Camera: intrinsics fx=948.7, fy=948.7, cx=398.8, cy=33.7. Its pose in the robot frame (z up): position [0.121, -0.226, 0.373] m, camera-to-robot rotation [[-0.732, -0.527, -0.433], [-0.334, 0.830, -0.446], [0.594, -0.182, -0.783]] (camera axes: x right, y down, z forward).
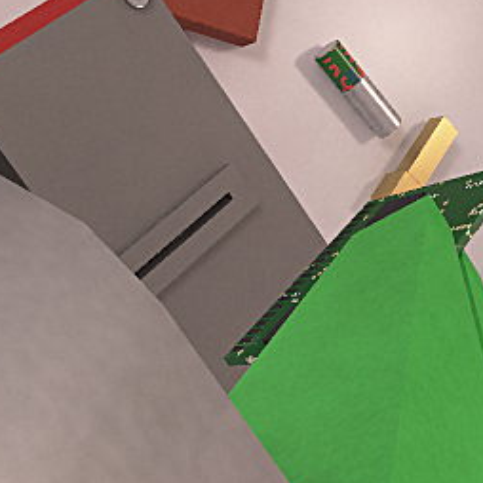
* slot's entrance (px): (167, 250)
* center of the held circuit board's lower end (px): (303, 276)
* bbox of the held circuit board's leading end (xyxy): [223, 202, 371, 365]
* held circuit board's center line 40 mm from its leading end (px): (459, 247)
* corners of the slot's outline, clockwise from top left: (94, 307), (228, 191), (233, 199), (99, 315)
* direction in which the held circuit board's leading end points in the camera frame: [-0.65, 0.29, 0.71]
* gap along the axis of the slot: 73.7 mm
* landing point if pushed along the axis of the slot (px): (144, 271)
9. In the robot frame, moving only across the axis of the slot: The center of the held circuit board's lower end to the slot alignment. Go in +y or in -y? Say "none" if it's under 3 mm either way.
-y
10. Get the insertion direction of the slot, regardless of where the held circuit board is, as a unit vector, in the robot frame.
[0.00, 0.00, -1.00]
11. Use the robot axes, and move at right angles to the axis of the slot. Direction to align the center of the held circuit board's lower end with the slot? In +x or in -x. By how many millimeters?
-x, 3.0 mm
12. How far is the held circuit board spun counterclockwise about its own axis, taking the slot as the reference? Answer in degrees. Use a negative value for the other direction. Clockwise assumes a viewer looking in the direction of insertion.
-1
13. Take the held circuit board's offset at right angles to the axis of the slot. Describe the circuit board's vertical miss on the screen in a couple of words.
Too far down
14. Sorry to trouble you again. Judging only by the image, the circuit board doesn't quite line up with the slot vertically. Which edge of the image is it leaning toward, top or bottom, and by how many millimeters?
Bottom, 5.0 mm
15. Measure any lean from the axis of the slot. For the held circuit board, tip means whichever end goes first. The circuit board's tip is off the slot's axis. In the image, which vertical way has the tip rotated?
Down
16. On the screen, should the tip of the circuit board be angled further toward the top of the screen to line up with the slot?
Yes
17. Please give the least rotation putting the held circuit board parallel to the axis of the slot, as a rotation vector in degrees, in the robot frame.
[-8, 1, 0]
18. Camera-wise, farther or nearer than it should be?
Nearer
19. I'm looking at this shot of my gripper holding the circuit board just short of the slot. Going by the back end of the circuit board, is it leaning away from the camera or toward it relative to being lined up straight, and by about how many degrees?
Away from the camera, 4°
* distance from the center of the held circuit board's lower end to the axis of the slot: 7.4 mm
